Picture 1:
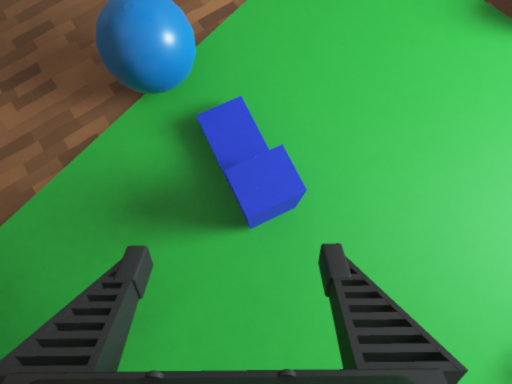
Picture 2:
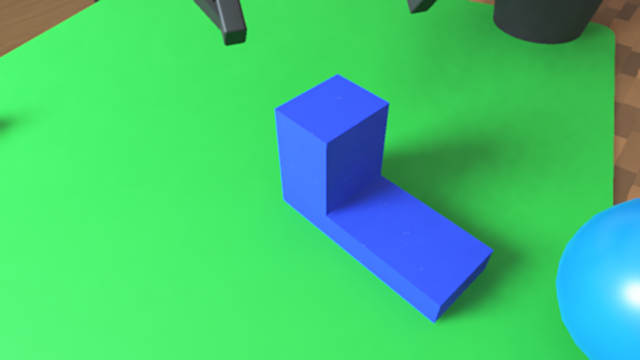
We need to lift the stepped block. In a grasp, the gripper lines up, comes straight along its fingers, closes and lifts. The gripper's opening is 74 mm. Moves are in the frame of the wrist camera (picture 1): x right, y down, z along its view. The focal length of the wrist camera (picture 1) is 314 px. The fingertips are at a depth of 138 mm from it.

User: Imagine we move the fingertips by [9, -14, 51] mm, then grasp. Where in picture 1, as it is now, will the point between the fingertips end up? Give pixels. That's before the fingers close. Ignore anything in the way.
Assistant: [255, 213]

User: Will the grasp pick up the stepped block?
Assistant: No.
